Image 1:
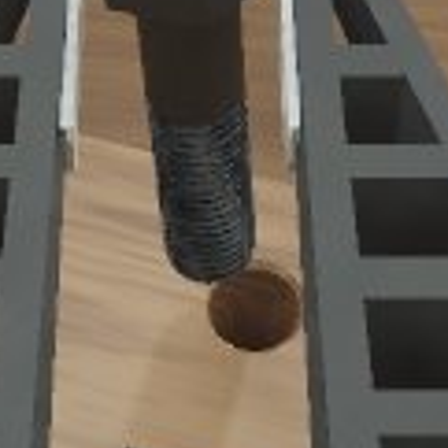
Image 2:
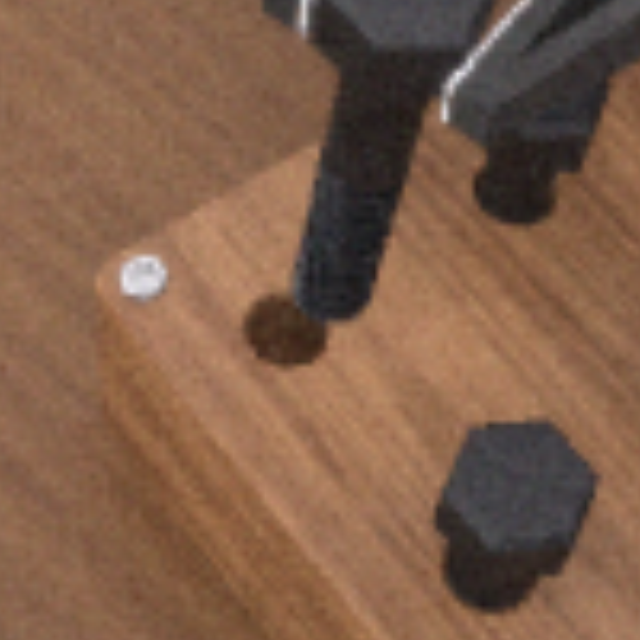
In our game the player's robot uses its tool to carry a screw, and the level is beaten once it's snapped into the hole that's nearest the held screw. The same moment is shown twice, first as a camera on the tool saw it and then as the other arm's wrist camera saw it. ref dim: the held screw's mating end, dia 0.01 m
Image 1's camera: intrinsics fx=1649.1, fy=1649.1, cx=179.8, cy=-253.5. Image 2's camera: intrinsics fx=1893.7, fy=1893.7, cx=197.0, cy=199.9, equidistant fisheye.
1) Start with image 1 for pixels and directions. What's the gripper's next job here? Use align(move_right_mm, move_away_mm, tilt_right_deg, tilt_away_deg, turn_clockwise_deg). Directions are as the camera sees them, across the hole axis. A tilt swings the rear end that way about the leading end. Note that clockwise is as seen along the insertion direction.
align(4.9, 0.8, 3, 2, 0)
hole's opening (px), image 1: (253, 305)
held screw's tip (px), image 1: (210, 245)
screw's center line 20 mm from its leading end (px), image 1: (199, 136)
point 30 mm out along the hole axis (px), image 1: (258, 143)
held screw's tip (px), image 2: (330, 291)
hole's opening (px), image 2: (287, 328)
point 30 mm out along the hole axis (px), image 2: (304, 191)
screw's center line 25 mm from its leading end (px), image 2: (362, 171)
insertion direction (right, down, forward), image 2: [-0.02, 0.57, 0.82]
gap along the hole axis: 12.9 mm
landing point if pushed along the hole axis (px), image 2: (321, 346)
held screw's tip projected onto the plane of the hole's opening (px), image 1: (210, 310)

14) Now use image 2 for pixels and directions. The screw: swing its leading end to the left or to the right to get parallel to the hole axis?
right

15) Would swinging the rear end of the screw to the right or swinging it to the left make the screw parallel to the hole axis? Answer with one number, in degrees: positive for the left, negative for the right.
3
